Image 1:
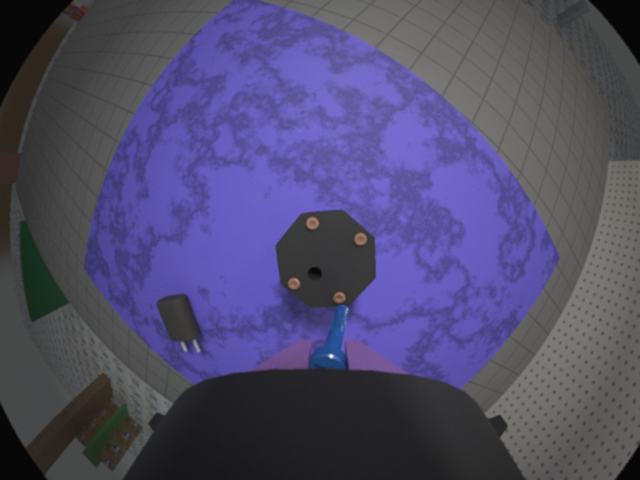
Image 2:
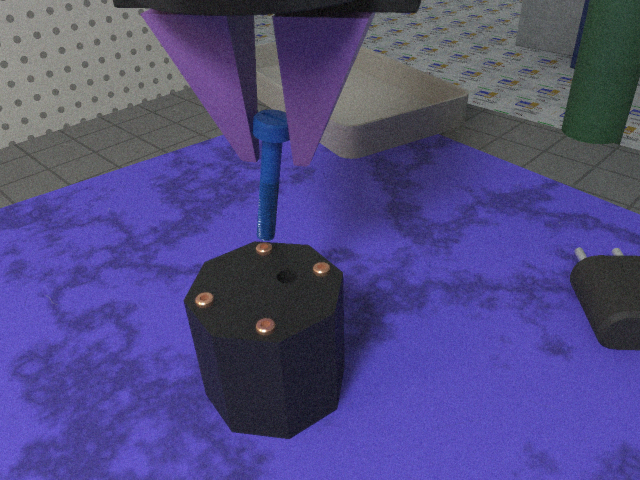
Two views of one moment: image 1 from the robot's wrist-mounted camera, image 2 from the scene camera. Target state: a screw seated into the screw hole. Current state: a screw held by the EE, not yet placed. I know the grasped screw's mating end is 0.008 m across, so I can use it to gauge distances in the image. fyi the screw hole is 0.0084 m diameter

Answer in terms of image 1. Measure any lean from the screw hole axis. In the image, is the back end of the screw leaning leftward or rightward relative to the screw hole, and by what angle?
Leftward, 9°
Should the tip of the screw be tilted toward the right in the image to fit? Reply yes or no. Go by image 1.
no
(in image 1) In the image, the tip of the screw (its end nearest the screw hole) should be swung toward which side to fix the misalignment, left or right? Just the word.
left
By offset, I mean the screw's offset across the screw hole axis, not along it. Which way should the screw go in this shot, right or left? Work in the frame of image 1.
It should go left.
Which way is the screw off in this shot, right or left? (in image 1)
It's off to the right.
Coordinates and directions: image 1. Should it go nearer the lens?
Yes
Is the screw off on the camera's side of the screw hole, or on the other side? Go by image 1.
the other side
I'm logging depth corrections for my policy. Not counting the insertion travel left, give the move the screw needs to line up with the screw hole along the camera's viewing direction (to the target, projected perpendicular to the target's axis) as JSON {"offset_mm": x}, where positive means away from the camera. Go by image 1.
{"offset_mm": -22.4}
